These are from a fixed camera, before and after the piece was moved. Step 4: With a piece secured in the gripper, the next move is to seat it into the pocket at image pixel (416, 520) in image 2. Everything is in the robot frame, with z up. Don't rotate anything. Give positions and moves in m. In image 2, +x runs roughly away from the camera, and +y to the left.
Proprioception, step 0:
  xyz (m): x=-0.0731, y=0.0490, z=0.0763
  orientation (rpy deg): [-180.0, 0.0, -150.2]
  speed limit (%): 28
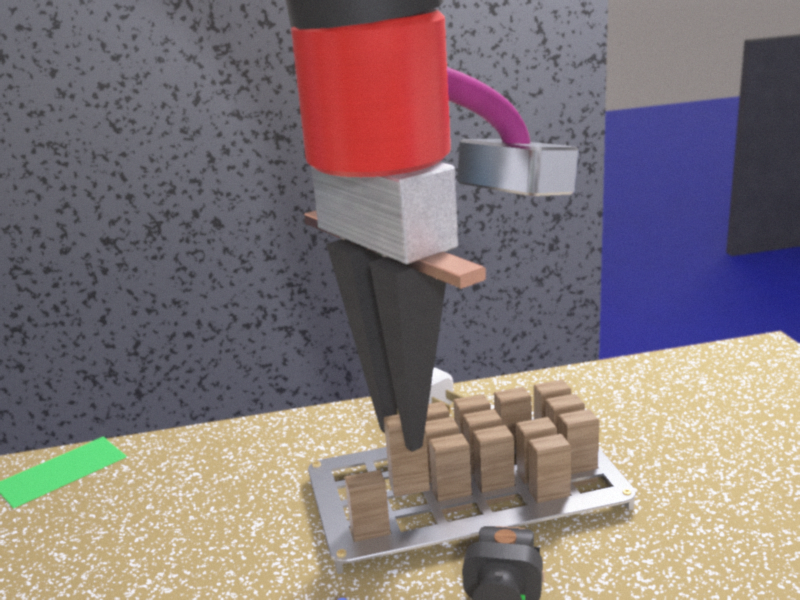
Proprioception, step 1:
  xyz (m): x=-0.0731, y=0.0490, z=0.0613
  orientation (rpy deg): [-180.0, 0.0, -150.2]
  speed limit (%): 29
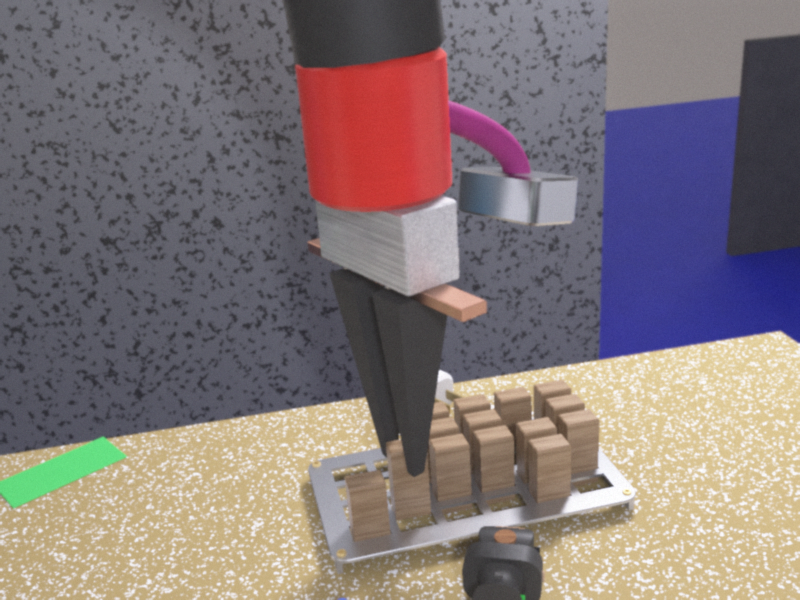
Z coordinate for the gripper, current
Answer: 0.0613

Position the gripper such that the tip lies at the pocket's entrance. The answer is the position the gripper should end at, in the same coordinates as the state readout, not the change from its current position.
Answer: x=-0.0812, y=0.0473, z=0.0611

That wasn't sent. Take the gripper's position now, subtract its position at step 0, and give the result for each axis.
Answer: x=0.0000, y=0.0000, z=-0.0150

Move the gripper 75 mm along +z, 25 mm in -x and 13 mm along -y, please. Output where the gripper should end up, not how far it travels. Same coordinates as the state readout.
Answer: x=-0.0981, y=0.0360, z=0.1363
